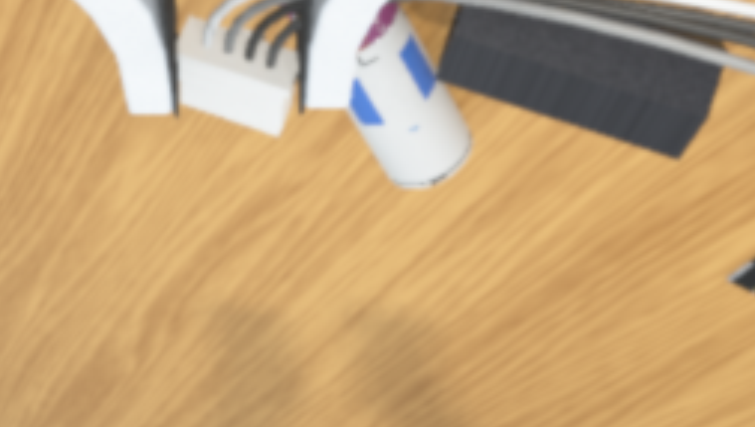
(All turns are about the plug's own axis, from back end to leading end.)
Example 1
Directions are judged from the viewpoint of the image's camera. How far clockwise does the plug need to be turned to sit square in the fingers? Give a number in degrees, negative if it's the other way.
-22
